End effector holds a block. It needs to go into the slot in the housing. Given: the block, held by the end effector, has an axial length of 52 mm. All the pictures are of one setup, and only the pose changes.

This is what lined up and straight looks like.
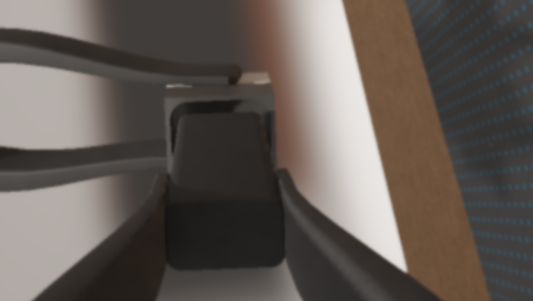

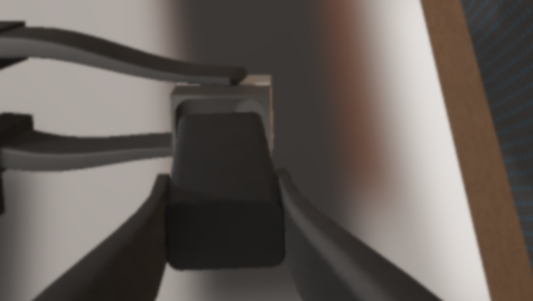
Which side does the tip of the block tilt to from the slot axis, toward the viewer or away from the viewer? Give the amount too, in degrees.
2° away
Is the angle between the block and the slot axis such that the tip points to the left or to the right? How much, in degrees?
7° left
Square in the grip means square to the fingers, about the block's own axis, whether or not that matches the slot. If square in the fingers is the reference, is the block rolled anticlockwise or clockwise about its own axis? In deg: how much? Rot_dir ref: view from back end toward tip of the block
0°

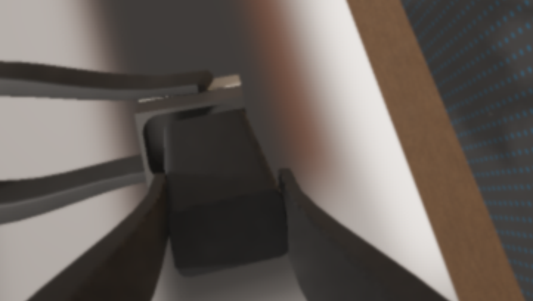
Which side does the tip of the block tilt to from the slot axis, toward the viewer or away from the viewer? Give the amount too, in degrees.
1° away
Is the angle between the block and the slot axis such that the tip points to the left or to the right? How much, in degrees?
4° left
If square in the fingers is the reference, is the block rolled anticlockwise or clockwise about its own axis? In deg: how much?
8° anticlockwise

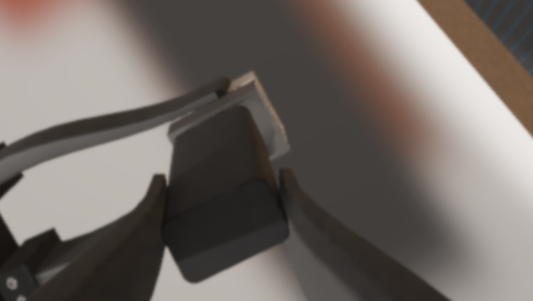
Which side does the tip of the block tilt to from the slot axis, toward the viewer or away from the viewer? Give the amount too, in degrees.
1° away
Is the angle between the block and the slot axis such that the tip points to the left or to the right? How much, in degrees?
2° left
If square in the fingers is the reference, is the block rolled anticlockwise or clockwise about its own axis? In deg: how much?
24° anticlockwise

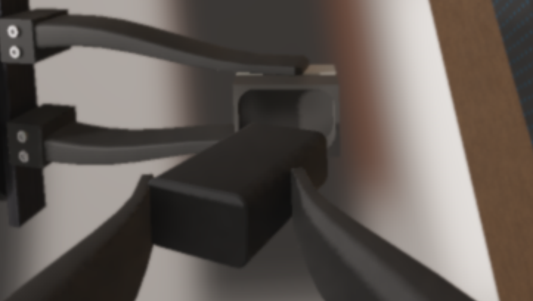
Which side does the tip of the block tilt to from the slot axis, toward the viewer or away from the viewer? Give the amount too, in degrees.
6° away
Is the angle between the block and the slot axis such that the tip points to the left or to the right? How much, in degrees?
21° right
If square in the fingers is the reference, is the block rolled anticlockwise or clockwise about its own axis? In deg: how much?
2° clockwise

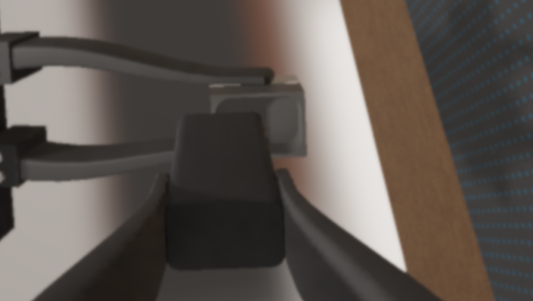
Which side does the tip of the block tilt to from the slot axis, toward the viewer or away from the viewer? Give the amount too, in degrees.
2° toward
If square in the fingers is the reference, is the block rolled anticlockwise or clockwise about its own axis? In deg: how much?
0°

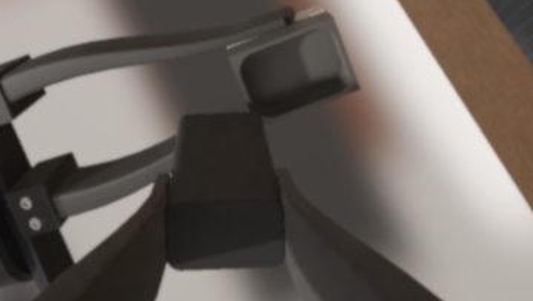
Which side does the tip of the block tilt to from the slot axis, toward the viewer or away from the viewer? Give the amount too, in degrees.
0°
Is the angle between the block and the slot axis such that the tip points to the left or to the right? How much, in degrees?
0°
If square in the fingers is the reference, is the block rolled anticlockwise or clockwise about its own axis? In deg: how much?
0°

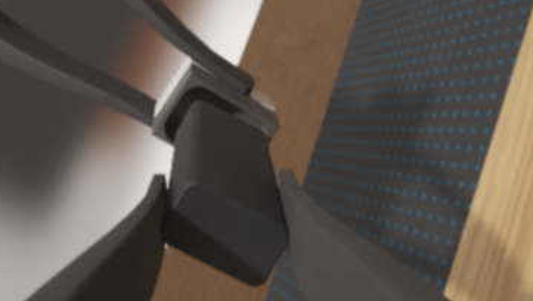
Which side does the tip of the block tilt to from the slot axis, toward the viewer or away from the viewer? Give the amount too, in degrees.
4° away
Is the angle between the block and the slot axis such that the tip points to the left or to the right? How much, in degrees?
1° right
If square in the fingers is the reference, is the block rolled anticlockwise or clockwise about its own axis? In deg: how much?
30° clockwise
